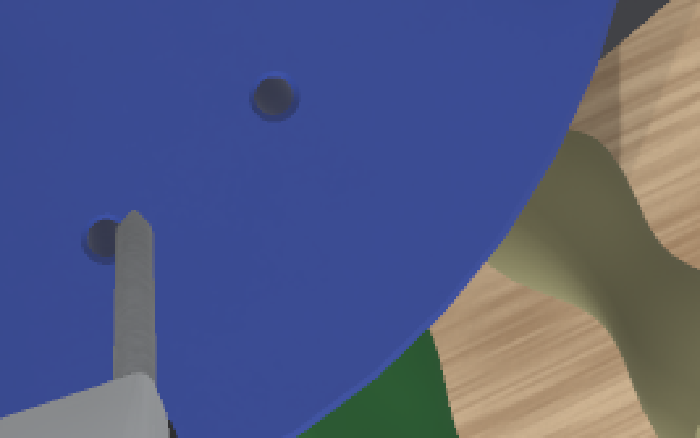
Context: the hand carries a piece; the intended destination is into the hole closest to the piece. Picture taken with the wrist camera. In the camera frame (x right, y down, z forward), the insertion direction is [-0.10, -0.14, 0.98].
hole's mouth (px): (106, 239)
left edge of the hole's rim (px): (87, 239)
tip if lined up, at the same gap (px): (111, 265)
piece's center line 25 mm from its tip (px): (134, 366)
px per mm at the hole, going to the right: 12.3
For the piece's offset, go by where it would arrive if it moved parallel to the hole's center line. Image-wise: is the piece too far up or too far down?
Too far up
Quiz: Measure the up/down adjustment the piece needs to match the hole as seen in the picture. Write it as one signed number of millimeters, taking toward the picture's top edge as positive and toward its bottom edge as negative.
-4.1 mm
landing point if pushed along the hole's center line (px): (128, 189)
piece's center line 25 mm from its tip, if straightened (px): (155, 290)
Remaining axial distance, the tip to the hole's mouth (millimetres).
Can't tell exactly from nearly end-on: probably 4 to 20 mm. A look from the side would help.
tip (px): (134, 212)
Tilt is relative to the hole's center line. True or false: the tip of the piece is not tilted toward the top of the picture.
False
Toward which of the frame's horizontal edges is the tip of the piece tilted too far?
Toward the top edge
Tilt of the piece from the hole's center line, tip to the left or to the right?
right
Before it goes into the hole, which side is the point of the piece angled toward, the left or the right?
It's angled toward the right.
